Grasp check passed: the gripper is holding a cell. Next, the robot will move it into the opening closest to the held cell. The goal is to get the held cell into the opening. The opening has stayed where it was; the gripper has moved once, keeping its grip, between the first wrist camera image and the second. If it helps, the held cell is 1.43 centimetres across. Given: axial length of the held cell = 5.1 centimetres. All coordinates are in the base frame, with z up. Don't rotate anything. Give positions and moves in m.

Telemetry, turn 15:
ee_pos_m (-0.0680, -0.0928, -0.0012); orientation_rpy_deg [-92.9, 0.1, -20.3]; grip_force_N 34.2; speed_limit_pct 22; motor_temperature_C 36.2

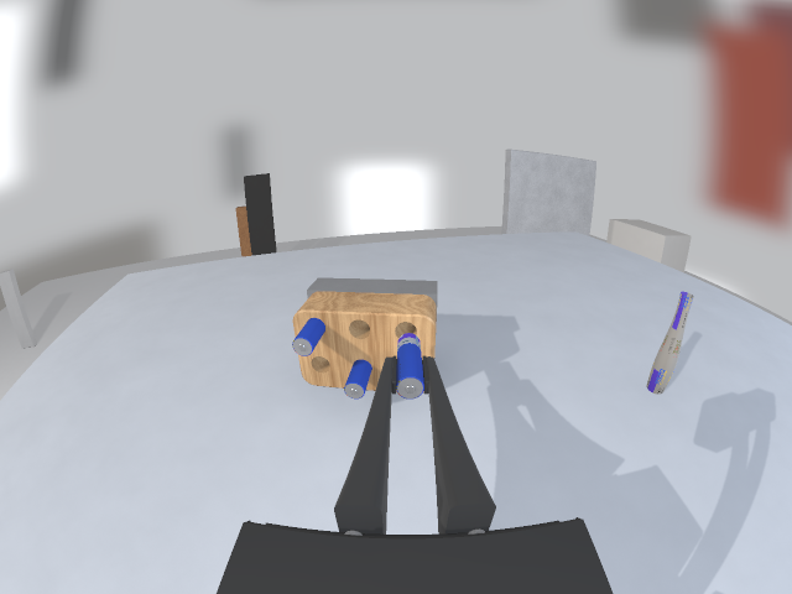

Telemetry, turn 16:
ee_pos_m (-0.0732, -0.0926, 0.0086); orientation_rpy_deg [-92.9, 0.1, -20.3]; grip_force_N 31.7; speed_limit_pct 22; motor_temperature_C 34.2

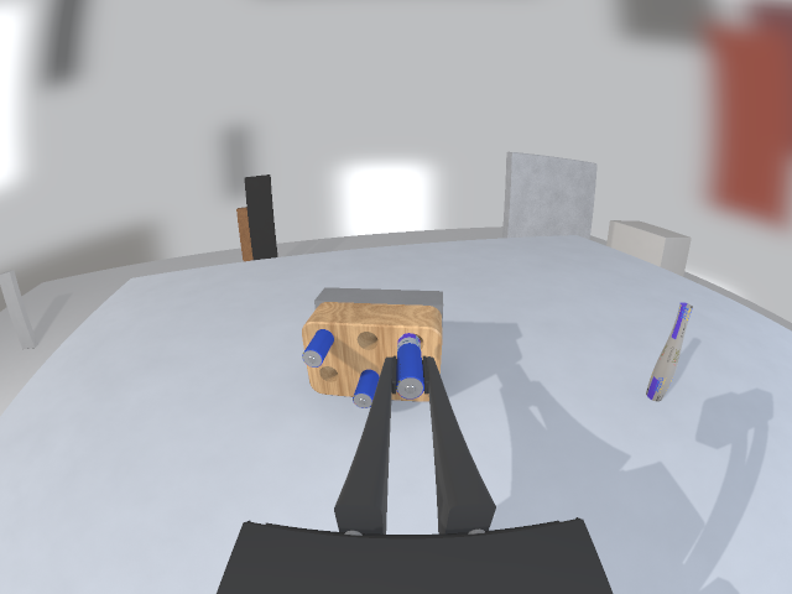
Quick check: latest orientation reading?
[-92.9, 0.1, -20.3]
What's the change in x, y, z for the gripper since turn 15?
(-0.0052, 0.0002, 0.0098)
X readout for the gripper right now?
-0.0732
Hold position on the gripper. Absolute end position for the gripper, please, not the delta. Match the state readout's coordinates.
(-0.0732, -0.0926, 0.0086)
